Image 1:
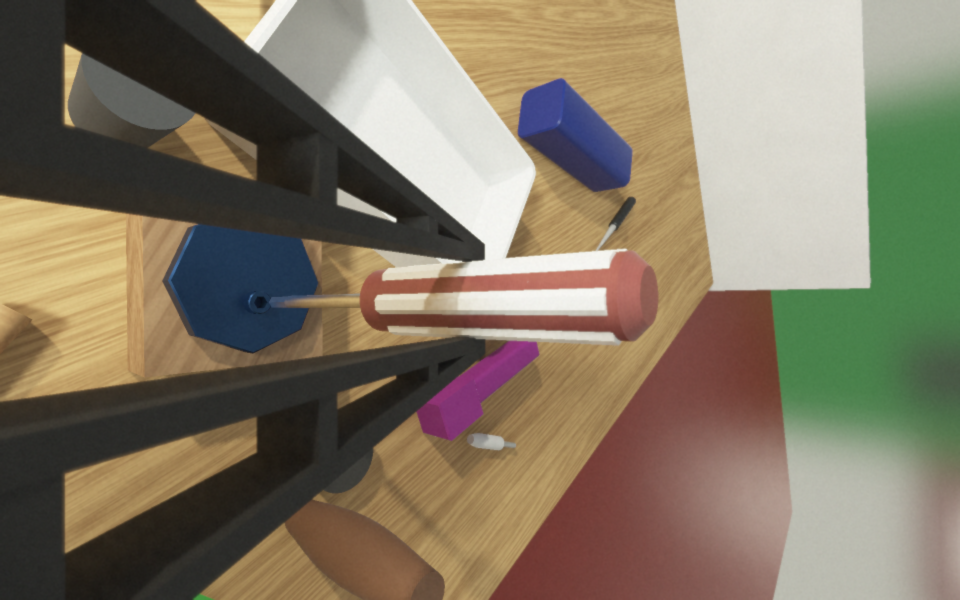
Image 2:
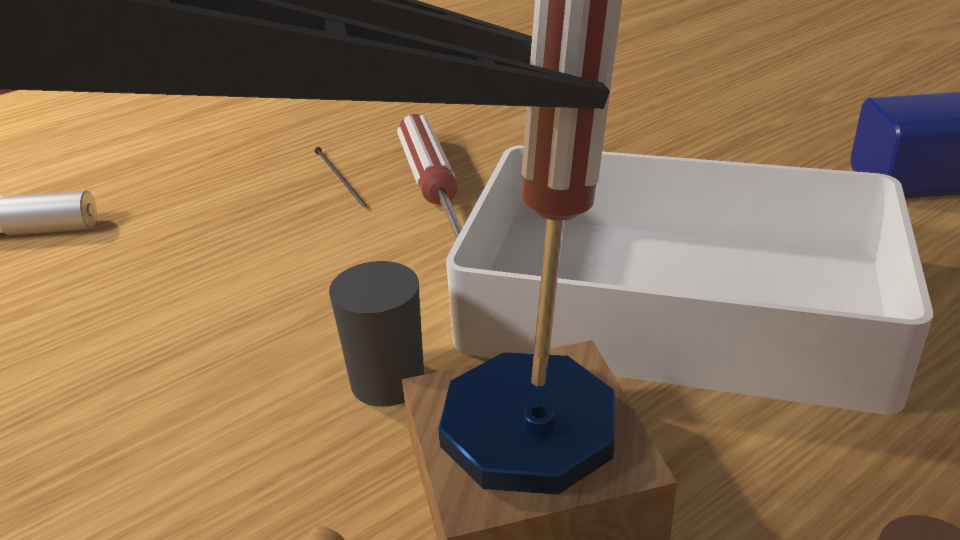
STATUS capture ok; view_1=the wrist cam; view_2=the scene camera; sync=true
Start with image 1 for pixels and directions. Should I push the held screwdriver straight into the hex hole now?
No. Swing the held screwdriver's rear end 5.6° towards the camera, pivoting on its tip. Then slide it straight in.
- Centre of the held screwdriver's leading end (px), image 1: (274, 302)
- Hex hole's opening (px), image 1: (260, 302)
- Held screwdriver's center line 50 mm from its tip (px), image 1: (369, 300)
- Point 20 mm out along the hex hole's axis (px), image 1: (285, 302)
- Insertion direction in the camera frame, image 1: [-0.74, 0.01, 0.67]
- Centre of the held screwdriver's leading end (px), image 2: (538, 382)
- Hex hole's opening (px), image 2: (538, 412)
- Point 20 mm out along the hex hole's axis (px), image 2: (538, 357)
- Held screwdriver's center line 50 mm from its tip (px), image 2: (555, 221)
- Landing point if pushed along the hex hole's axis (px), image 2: (538, 412)
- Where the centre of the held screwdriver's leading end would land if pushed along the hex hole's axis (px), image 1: (260, 302)

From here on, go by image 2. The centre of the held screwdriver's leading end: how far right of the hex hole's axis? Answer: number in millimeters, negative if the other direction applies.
0.0
